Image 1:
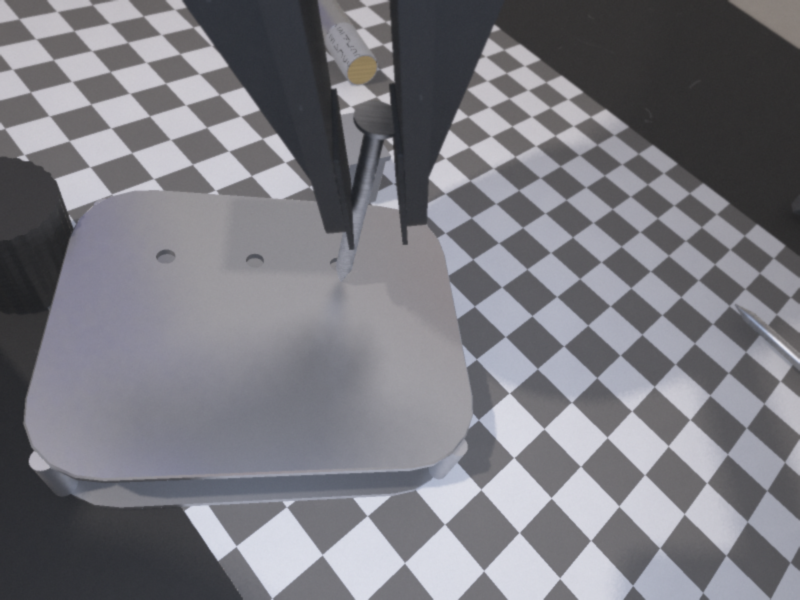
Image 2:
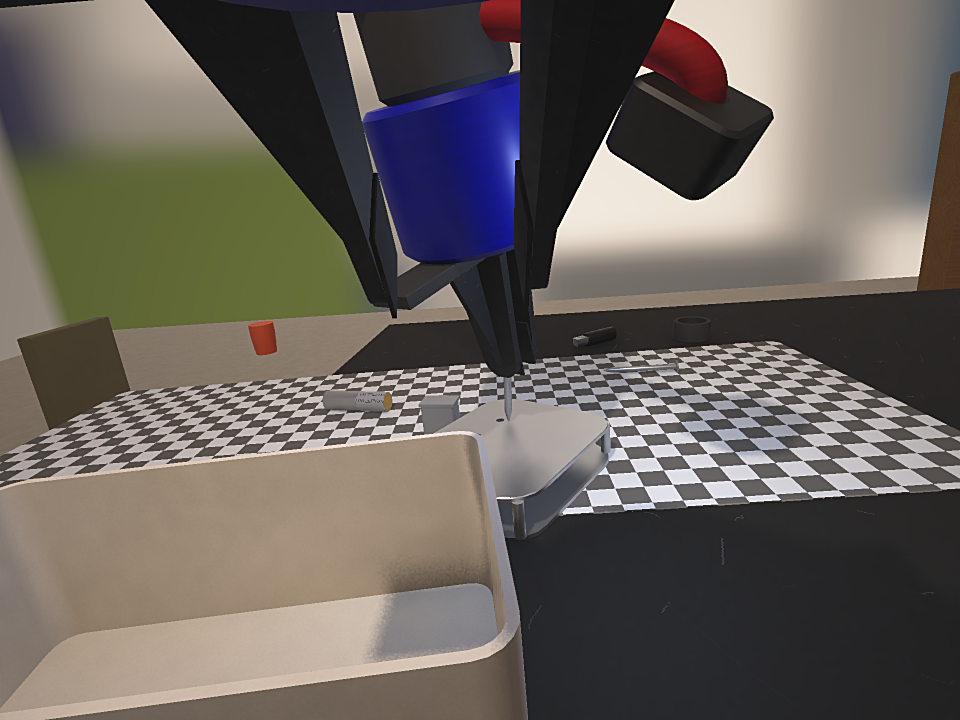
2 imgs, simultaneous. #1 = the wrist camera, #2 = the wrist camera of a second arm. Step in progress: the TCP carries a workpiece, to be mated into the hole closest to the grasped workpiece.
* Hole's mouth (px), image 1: (338, 264)
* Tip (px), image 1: (340, 280)
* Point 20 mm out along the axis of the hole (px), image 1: (348, 213)
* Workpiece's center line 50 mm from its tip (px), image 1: (373, 139)
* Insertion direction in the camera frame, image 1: [-0.21, 0.57, 0.80]
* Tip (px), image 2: (508, 421)
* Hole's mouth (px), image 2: (500, 420)
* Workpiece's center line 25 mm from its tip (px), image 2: (507, 379)
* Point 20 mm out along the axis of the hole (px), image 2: (497, 386)
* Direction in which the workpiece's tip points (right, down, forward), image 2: [0.04, 0.94, 0.33]
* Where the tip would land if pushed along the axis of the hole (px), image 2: (508, 421)
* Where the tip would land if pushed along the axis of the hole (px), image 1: (340, 280)

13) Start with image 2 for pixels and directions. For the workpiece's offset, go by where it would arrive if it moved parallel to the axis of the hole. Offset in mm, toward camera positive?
3.0 mm

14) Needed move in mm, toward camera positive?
-3.0 mm

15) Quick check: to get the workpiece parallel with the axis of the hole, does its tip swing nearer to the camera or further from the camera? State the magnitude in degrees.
Nearer, 2.4°

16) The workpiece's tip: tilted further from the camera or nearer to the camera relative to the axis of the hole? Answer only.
Further

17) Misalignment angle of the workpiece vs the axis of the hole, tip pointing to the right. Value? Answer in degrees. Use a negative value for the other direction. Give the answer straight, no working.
-2.5

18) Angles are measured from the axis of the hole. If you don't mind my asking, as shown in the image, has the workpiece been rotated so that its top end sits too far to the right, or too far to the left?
Its top end sits 2.5° too far to the right.

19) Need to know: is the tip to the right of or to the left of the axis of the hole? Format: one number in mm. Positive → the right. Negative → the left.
4.7
